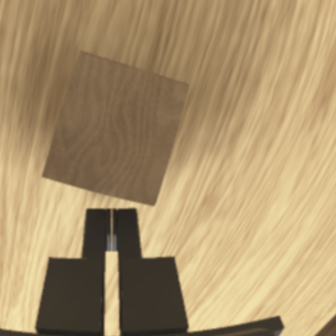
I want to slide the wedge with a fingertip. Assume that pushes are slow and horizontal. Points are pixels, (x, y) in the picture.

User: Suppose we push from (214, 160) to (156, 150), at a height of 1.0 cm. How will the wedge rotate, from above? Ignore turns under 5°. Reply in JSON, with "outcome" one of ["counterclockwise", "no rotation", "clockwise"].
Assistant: {"outcome": "no rotation"}
